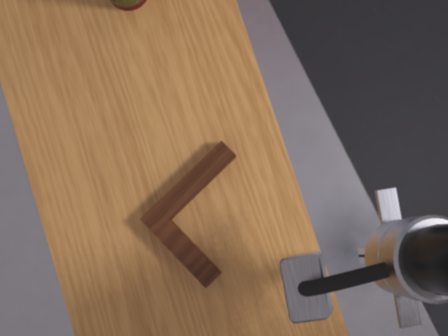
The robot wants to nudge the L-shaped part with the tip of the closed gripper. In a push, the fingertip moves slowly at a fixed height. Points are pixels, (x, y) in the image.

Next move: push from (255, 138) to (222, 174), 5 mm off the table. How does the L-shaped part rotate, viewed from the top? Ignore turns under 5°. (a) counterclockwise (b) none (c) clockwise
b
